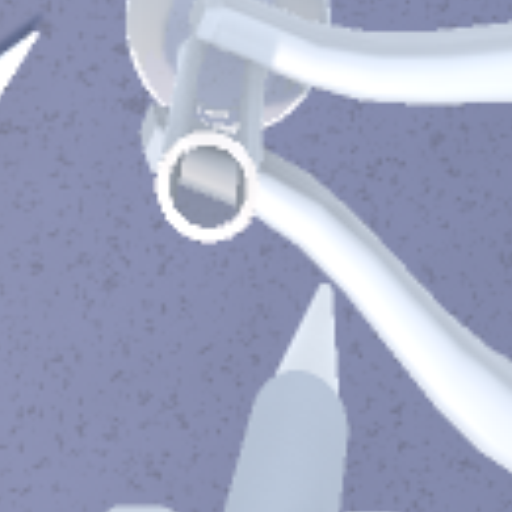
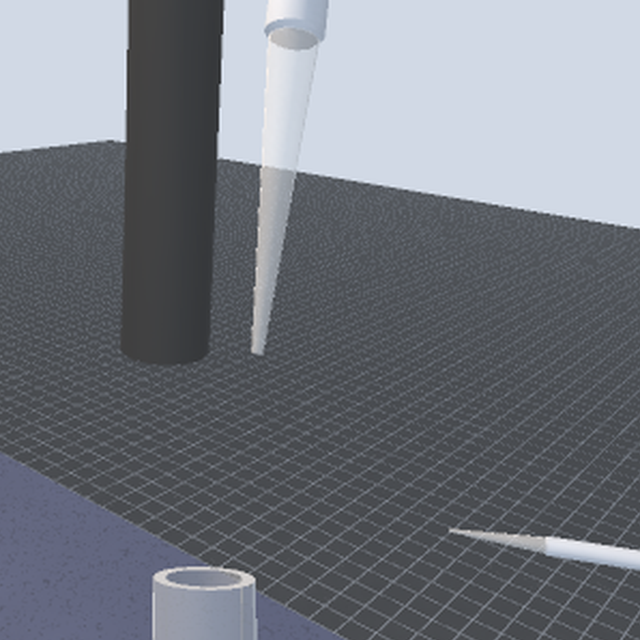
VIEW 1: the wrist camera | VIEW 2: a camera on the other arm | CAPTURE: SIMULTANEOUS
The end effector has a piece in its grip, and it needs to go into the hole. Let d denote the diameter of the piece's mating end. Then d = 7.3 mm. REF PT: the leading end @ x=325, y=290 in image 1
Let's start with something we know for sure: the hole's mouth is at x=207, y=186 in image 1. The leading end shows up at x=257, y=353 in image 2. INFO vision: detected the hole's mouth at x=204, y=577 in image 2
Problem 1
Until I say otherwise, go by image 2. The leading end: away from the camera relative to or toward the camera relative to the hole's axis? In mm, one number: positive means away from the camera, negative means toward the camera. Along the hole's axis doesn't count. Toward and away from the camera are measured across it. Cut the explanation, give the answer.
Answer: -13.1

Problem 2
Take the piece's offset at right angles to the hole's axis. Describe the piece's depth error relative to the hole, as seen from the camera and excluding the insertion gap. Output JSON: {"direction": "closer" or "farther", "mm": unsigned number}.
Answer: {"direction": "closer", "mm": 13.1}

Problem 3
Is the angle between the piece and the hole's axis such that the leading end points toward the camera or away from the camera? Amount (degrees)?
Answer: Toward, 8°

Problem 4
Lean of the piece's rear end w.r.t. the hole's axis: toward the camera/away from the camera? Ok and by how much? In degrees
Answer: Away, 8°

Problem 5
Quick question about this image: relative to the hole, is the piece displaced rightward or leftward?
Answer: It's displaced rightward.
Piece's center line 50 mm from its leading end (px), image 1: x=296, y=443
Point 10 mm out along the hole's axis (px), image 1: x=203, y=219
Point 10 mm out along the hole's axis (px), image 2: x=204, y=497
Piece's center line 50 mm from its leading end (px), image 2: x=297, y=6
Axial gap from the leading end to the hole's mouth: 29.1 mm
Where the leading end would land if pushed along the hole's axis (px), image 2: x=260, y=604
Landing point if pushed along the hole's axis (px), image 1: x=321, y=184
